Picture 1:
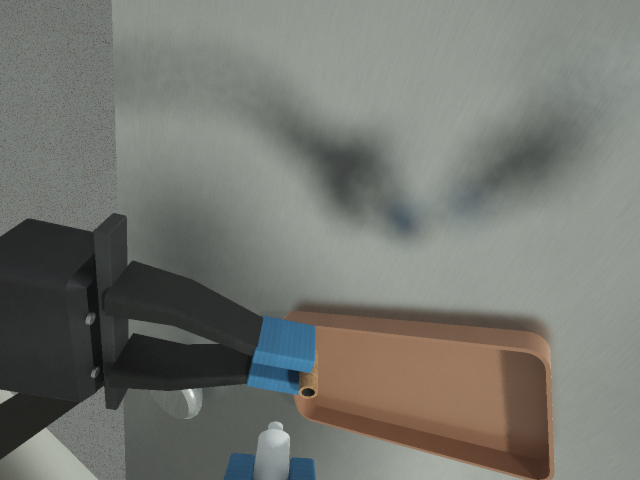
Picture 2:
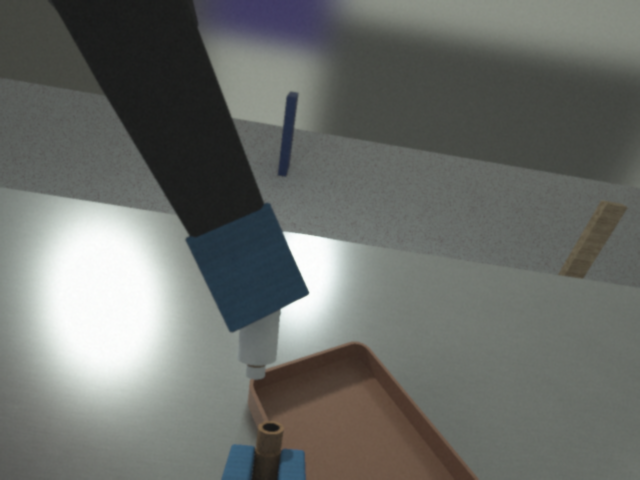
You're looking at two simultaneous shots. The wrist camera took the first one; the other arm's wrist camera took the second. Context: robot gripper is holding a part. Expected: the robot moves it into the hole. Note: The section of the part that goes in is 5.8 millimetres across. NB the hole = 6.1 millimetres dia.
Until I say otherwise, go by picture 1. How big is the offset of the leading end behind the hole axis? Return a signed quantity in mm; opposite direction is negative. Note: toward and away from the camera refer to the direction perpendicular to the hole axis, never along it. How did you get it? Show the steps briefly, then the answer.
Picture 1: leading end at (275, 426), hole at (308, 392)
Picture 2: leading end at (255, 375), hole at (271, 427)
Let g be the gap along the axis, d the offset away from picture 1's camera, and s the offset to the right in picture 1
s ≈ -12.6 mm
In picture 1 it looks 12.4 mm out along the axis: 0.81 g + 0.59 d + 0.03 s = 12.4
In picture 2 it looks -6.8 mm across the axis (right is positive): 0.99 d - 0.17 s = -6.8
Solving: g = 22.4 mm, d = -9.0 mm
=> -9.0

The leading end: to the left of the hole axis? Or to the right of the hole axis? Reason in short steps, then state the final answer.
Leading end at (275, 426), hole at (308, 392)
Gap along the axis ≈ 22.4 mm
Pushed straight in, it lands at (281, 377)
Its miss has a component of 28.1 px to the left
Scale that way ≈ 2.23 px/mm
Offset = 28.1 / 2.23 = 12.6 mm
=> Left

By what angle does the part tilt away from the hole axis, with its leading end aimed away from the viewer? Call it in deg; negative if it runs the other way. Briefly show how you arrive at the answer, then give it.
Leading end at (275, 426)
10 mm back along its center line: (273, 451)
If it were straight, that would be at (272, 451)
The difference has a component of 0.6 px toward the viewer
At about 1.51 px/mm, that's 0.6 / 1.51 = 0.4 mm
Its tail end leans asin(0.4 / 10) = 2° that way, so its leading end points away from the viewer
=> 2
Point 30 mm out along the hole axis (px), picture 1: (305, 460)
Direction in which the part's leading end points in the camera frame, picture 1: [-0.01, -0.49, 0.87]
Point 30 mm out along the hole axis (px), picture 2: (282, 340)
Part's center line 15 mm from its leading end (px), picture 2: (259, 326)
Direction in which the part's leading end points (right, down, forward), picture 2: [-0.09, 1.00, -0.01]
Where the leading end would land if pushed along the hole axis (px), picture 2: (245, 448)

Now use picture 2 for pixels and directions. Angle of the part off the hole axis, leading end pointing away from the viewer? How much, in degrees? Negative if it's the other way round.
0
